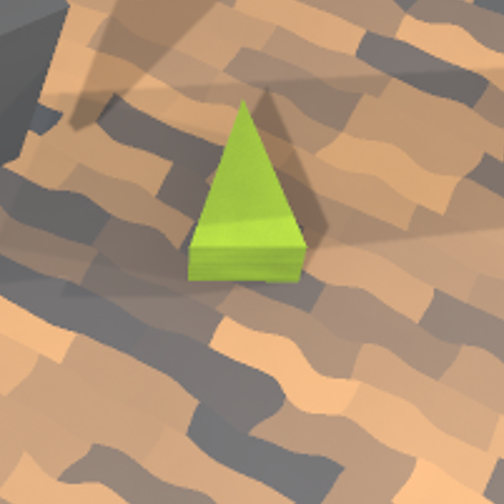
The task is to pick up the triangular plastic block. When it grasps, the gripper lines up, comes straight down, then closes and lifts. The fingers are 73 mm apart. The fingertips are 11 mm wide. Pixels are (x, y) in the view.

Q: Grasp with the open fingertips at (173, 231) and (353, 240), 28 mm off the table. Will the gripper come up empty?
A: No
